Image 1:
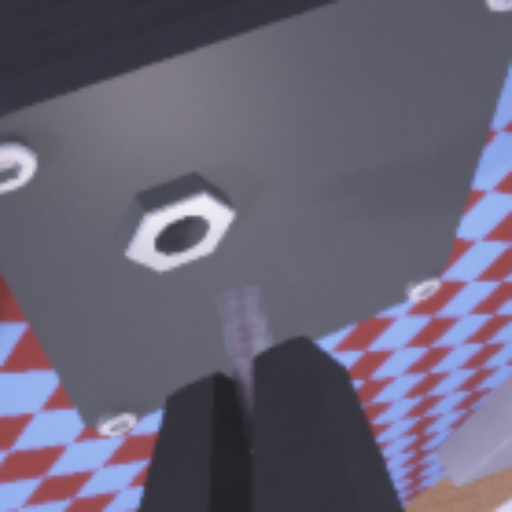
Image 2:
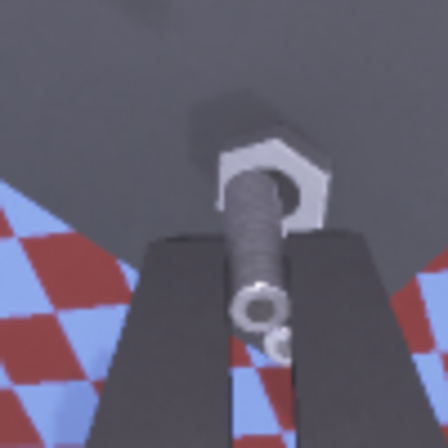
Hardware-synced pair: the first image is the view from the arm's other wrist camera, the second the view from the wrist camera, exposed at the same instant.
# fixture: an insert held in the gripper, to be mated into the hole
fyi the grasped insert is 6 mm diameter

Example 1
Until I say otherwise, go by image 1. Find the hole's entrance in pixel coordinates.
(182, 235)
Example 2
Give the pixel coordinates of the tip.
(238, 296)
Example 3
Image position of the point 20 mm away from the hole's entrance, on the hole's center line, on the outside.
(248, 360)
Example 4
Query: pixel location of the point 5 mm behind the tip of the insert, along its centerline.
(246, 331)
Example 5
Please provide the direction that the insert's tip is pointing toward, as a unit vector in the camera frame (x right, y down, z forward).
[-0.23, -0.92, 0.31]
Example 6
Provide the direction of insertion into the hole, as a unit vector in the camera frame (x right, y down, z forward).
[-0.45, -0.79, 0.42]
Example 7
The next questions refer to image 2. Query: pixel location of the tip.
(250, 192)
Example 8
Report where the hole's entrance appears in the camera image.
(270, 193)
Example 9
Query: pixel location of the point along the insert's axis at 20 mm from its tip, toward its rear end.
(260, 308)
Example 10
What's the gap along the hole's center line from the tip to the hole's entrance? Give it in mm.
8.8 mm
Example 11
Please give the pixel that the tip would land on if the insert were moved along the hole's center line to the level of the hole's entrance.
(268, 151)
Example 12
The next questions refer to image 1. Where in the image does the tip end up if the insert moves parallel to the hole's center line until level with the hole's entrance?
(211, 245)
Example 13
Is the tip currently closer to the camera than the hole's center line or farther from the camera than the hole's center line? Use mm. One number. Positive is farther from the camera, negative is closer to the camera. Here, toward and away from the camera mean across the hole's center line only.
5.5
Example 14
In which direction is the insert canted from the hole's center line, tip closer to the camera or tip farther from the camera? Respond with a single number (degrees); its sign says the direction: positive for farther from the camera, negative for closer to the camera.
-7
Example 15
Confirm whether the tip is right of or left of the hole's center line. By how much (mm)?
right, 2.7 mm
